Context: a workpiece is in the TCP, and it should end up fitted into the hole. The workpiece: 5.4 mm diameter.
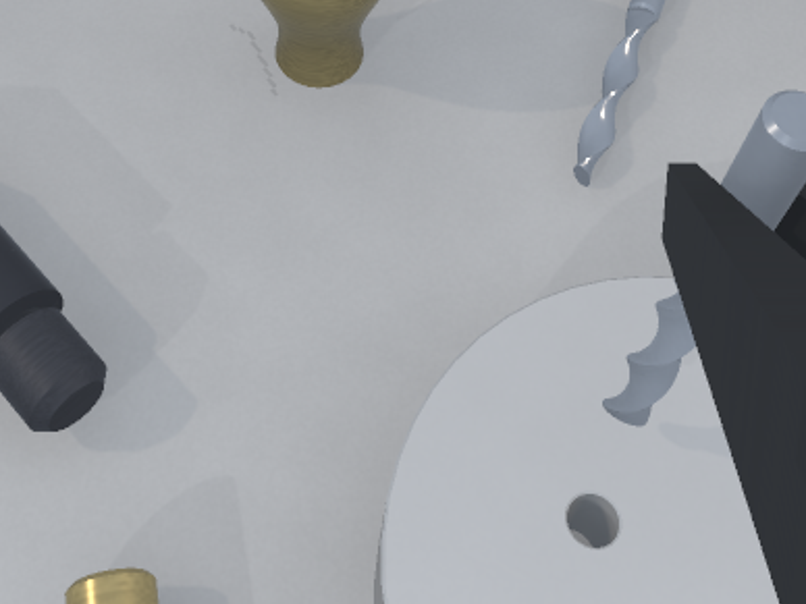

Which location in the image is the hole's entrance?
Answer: (593, 519)
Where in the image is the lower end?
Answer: (624, 412)
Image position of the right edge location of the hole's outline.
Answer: (619, 519)
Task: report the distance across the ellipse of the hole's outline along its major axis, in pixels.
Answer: 57
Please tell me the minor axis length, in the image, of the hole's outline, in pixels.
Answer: 49
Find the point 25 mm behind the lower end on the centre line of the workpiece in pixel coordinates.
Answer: (677, 323)
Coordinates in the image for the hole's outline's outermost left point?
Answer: (567, 519)
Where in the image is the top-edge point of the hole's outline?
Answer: (590, 493)
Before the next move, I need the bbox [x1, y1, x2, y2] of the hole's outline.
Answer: [567, 493, 619, 547]
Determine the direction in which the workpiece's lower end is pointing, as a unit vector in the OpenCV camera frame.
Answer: [0.00, 0.59, 0.81]
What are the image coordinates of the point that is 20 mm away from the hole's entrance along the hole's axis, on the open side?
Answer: (630, 465)
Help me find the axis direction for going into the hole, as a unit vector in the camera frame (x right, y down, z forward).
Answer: [0.00, 0.59, 0.81]
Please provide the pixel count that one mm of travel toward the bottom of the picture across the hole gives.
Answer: 9.1
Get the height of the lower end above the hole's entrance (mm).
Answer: 7.0
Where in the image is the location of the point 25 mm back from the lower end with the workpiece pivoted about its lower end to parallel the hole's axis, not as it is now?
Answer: (677, 323)
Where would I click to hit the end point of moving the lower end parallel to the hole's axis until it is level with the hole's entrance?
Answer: (612, 432)
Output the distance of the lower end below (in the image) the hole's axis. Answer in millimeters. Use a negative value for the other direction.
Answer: -10.1
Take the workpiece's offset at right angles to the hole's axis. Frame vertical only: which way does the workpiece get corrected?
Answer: Toward the bottom
